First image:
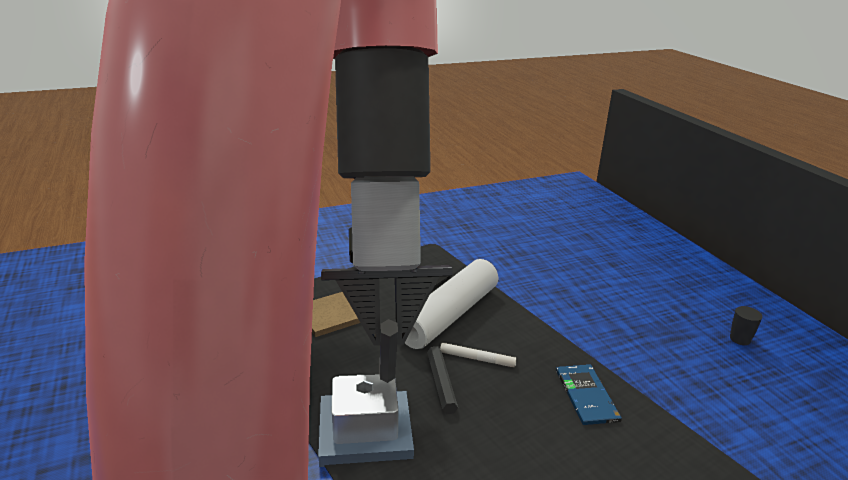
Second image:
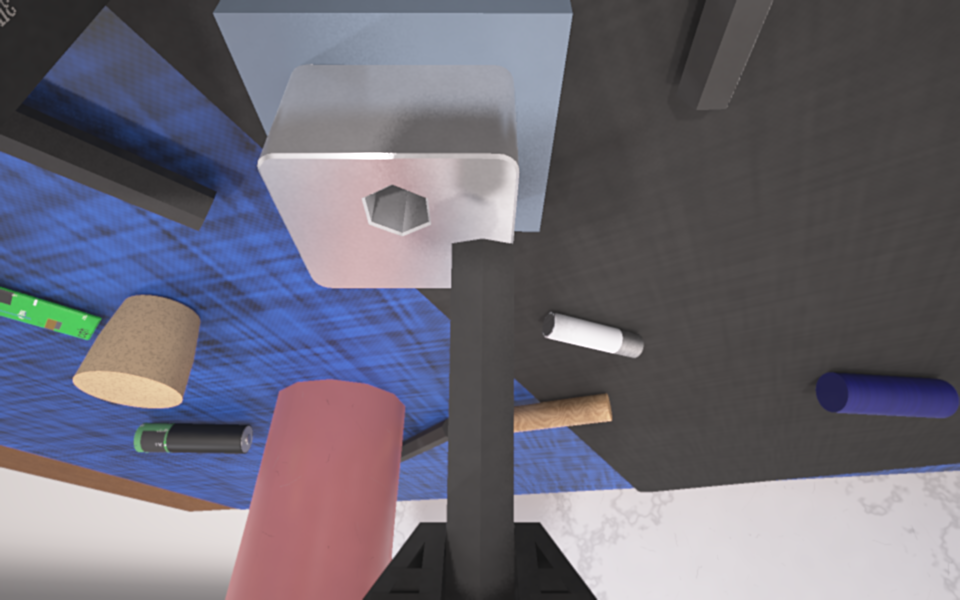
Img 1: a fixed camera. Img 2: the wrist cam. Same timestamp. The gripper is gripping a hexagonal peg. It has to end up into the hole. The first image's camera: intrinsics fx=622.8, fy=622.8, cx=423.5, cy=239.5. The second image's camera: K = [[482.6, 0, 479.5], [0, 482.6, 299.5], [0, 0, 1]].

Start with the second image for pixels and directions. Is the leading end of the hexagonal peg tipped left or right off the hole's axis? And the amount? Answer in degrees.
Left, 2.4°
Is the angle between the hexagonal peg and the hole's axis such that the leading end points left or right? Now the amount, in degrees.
Left, 2.4°
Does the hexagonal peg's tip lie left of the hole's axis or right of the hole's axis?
Right
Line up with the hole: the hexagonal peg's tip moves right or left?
Left
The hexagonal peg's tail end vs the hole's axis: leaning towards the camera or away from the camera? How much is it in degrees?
Away, 24.3°
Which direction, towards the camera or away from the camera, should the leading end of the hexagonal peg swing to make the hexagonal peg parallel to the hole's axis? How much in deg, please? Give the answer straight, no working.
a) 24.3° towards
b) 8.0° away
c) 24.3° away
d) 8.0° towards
c
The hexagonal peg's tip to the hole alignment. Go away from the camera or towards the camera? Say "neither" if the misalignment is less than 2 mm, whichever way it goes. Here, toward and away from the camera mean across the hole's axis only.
Away
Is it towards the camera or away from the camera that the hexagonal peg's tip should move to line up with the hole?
Away
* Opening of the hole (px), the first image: [364, 387]
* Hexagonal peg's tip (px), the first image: [387, 374]
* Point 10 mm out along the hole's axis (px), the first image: [364, 376]
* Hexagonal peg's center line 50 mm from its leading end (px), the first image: [388, 343]
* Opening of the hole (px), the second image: [397, 211]
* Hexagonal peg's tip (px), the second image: [482, 248]
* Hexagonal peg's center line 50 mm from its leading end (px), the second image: [480, 534]
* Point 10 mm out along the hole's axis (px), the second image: [392, 251]
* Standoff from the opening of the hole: 9.9 mm
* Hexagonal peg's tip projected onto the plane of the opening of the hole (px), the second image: [482, 208]
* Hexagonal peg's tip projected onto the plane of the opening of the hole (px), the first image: [387, 385]
